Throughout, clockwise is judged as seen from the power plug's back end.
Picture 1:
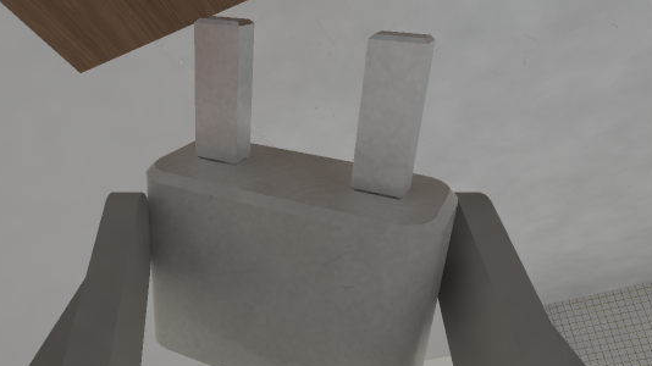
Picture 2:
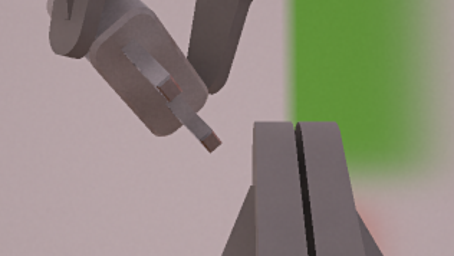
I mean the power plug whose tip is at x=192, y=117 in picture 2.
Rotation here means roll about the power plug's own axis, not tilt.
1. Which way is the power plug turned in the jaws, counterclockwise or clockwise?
Counterclockwise

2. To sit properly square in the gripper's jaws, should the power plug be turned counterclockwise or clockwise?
Clockwise
